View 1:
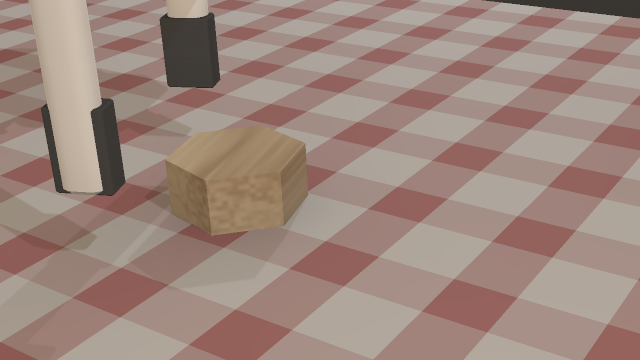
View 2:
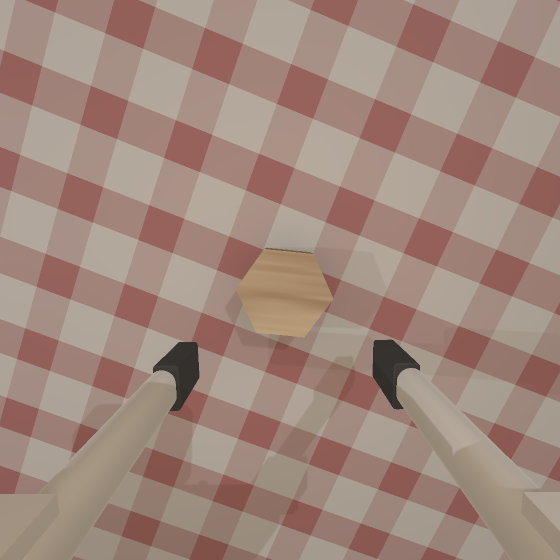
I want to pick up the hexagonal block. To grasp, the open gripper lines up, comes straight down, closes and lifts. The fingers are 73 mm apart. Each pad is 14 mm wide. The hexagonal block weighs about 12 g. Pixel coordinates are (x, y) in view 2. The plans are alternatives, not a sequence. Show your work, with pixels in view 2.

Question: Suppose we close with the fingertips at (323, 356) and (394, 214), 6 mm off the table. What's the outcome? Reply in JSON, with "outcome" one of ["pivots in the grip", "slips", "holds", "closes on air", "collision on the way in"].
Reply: Way in: clear.
Between the pads: nothing. They close 4 mm to the side of it.
Answer: {"outcome": "closes on air"}

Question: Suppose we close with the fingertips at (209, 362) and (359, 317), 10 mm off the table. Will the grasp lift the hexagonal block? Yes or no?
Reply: Way in: clear.
The fingers overlap it by 8 mm from their tips.
They only catch its edge, so the first finger pushes it aside.
Answer: No
